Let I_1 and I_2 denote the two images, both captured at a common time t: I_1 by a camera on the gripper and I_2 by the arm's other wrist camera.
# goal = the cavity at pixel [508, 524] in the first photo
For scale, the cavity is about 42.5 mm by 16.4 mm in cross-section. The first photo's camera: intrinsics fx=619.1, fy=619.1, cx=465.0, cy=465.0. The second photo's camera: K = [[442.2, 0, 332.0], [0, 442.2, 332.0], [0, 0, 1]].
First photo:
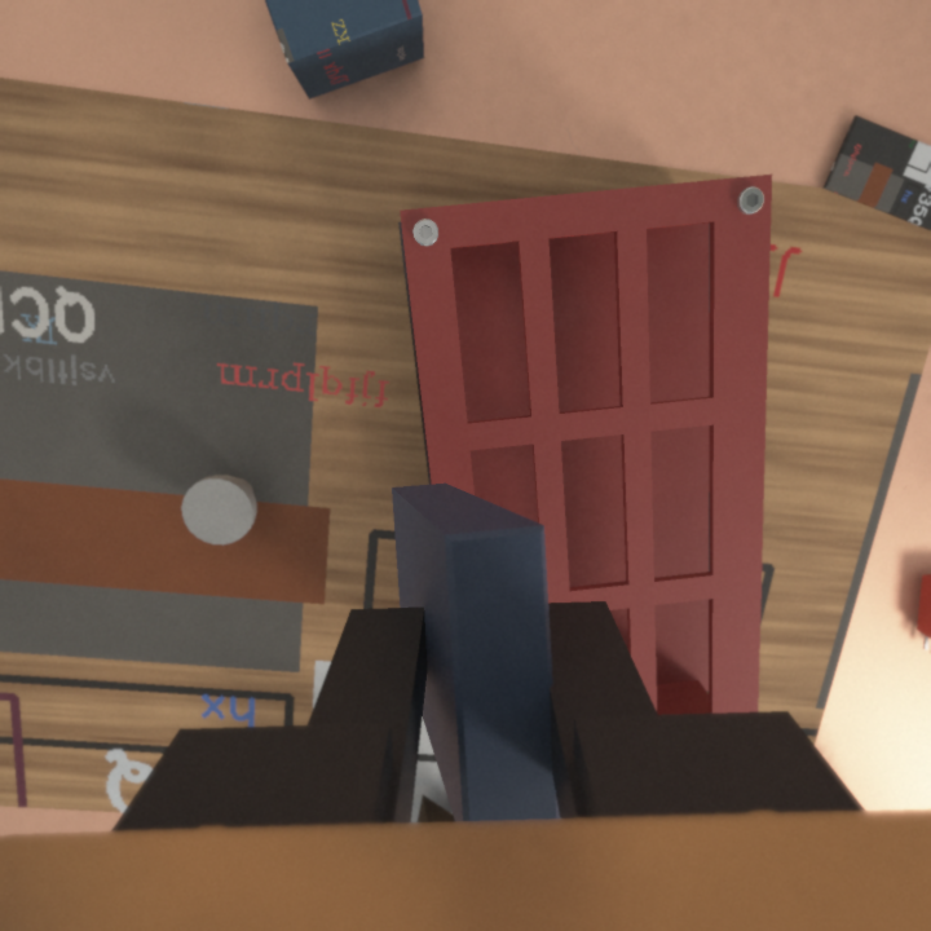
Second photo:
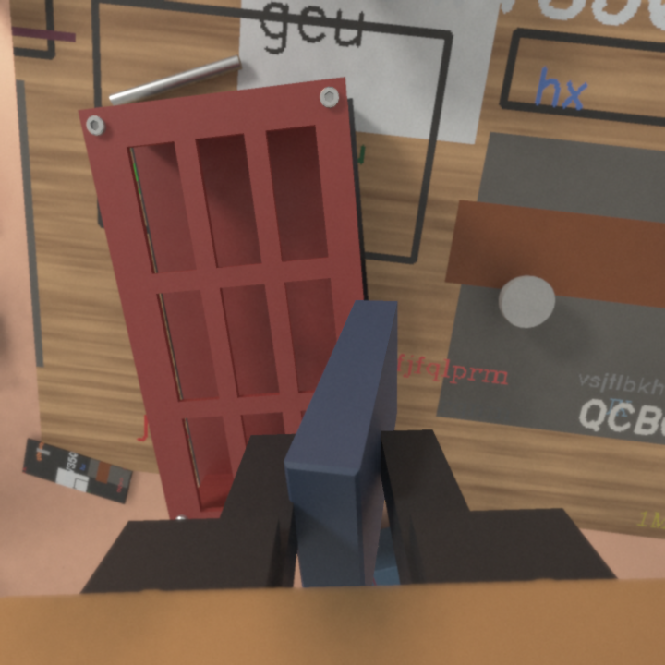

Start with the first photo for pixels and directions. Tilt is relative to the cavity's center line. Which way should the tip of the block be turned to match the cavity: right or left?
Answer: Right
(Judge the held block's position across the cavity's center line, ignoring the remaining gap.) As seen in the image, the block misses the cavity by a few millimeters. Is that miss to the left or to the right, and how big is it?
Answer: To the left, 22 mm
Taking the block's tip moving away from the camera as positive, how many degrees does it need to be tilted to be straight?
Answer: -10.2°
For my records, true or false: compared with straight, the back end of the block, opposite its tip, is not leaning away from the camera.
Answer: True
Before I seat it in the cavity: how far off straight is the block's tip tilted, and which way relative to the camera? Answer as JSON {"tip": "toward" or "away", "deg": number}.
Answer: {"tip": "away", "deg": 10.2}
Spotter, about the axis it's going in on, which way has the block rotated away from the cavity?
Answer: Clockwise
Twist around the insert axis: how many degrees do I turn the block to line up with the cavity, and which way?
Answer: 3.5°, counterclockwise
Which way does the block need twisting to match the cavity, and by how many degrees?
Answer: Counterclockwise, 3.5°
